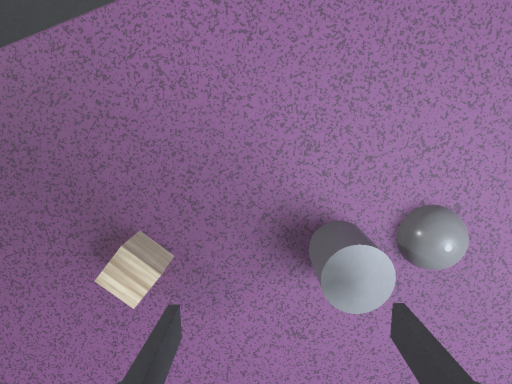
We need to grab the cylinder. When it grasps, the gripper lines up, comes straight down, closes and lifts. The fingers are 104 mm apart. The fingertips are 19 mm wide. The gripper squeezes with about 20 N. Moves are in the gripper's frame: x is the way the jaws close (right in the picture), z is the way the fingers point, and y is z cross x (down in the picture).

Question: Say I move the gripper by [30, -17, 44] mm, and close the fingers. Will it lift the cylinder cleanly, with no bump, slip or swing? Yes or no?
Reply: Yes
